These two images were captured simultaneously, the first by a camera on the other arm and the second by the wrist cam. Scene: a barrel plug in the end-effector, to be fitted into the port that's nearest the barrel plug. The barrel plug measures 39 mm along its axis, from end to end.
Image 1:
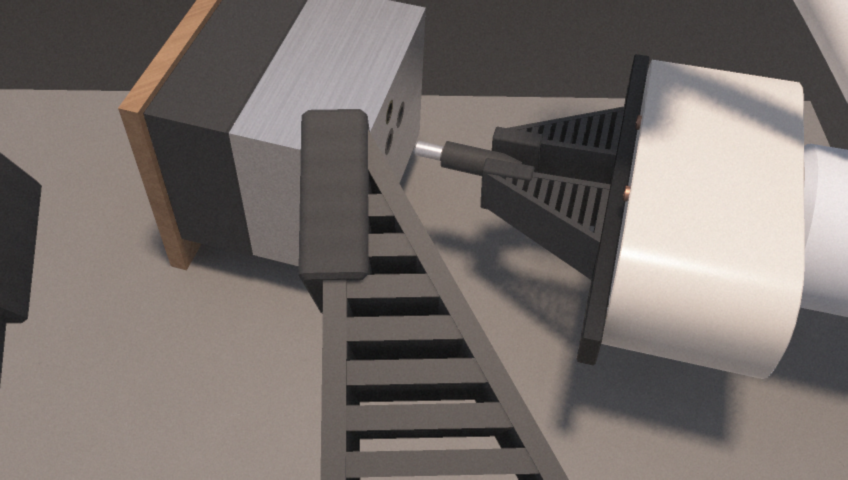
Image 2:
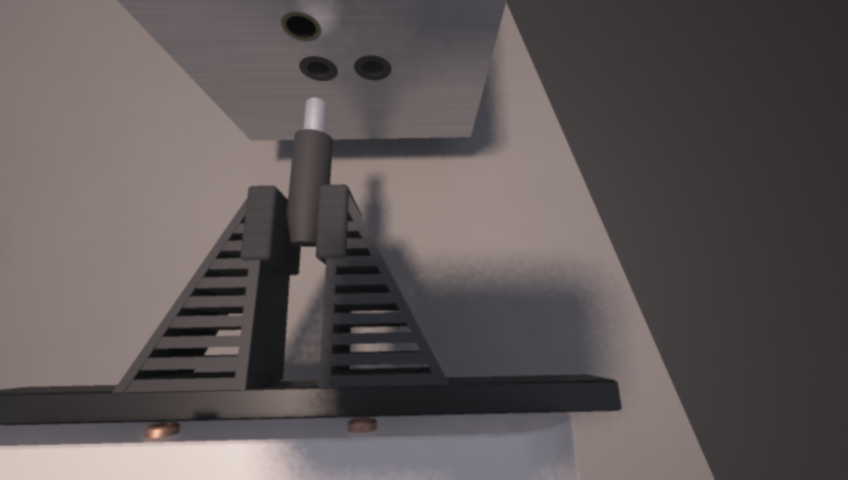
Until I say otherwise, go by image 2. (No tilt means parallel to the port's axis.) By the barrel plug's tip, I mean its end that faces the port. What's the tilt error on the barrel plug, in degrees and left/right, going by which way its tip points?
2° right
